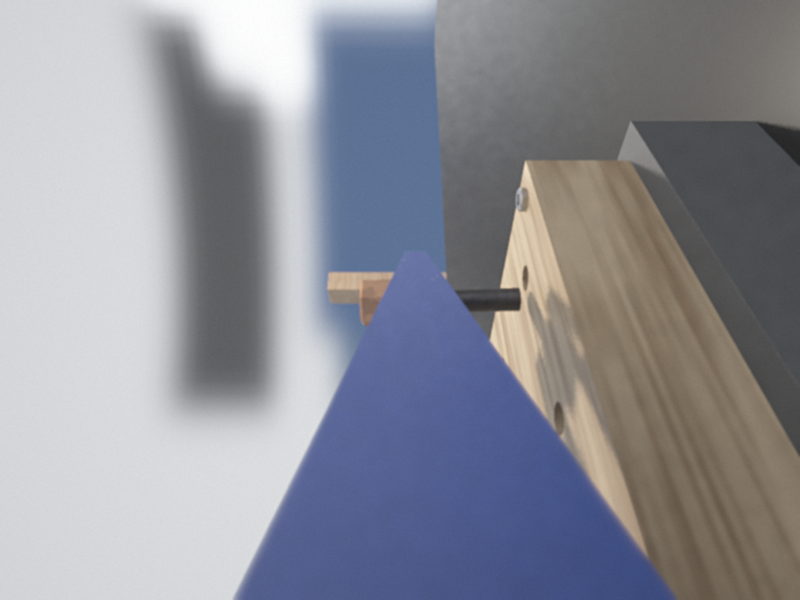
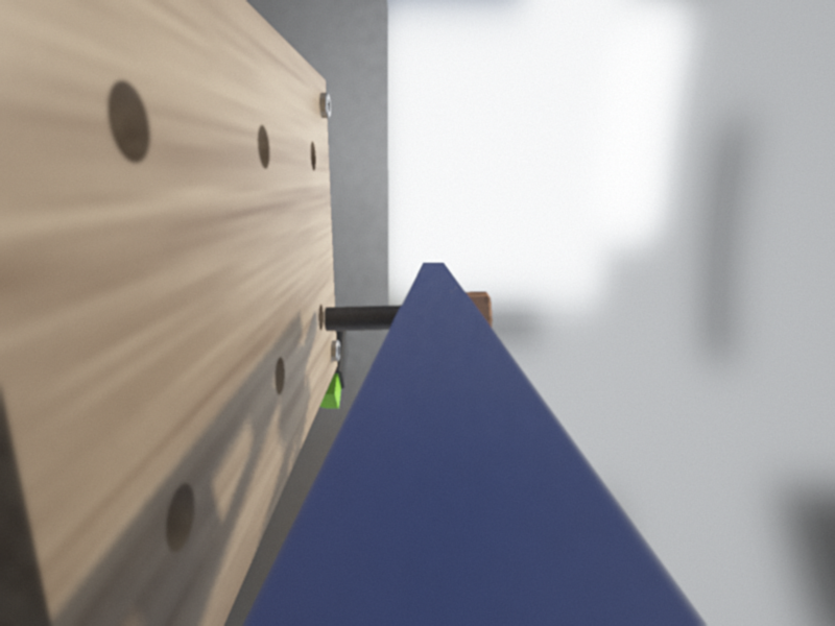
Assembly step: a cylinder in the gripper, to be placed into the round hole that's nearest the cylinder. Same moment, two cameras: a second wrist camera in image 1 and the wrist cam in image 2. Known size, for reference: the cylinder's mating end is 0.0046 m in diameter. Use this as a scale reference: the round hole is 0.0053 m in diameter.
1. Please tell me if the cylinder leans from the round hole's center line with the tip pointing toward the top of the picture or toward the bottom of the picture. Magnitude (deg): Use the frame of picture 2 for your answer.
2 degrees down

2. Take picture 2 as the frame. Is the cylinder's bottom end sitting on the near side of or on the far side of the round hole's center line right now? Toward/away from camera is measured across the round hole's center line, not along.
near side
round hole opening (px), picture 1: [525, 278]
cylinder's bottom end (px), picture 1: [518, 299]
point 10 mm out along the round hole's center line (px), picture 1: [475, 278]
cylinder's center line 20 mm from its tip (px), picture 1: [416, 302]
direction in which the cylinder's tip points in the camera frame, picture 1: [1.00, -0.03, -0.02]
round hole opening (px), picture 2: [321, 317]
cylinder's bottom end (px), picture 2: [326, 319]
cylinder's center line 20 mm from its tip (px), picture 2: [432, 316]
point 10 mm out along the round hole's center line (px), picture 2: [371, 317]
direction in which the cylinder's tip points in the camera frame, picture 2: [-1.00, 0.03, 0.01]
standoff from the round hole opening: 1.9 mm
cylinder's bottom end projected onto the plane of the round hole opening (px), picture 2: [316, 319]
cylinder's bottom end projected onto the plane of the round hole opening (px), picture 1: [528, 299]
